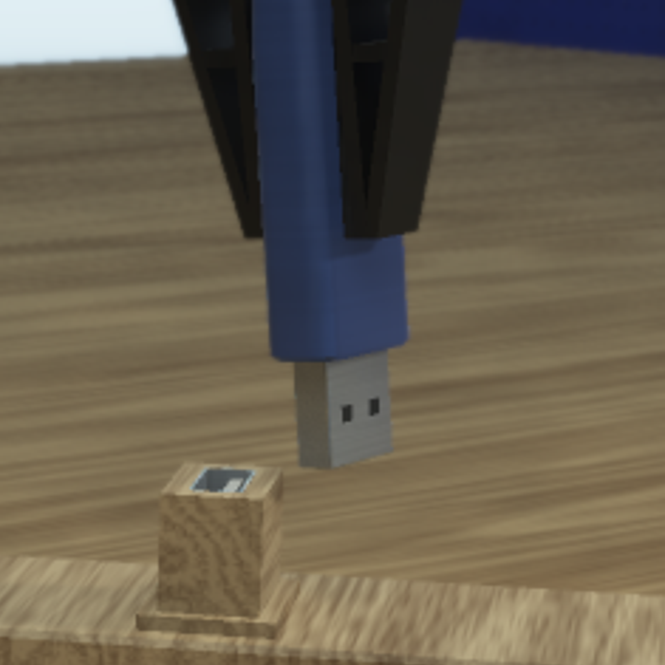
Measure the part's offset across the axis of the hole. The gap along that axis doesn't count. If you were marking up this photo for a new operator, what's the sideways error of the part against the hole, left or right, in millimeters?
Right, 13.3 mm
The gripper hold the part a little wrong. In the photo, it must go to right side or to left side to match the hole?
Left side
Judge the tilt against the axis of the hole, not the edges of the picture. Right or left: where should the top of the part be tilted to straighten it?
right
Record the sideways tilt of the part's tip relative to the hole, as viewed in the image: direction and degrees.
Right, 5°
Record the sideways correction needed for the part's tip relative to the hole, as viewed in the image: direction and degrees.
Left, 5°
